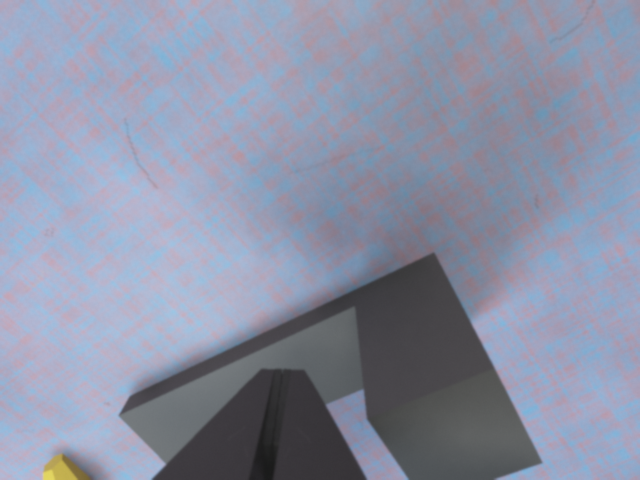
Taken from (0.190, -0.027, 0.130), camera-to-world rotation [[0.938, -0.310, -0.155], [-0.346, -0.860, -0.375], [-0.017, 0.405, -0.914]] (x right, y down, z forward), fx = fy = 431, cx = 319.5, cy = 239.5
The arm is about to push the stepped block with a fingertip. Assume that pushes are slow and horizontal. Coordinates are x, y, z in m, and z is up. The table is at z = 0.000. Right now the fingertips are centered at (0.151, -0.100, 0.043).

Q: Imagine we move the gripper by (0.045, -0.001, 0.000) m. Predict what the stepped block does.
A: It slides, and turns clockwise by about 30° (seen from above).

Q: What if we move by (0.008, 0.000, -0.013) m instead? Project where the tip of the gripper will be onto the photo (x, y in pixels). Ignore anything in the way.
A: (312, 351)

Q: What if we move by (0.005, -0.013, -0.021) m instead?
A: (321, 367)
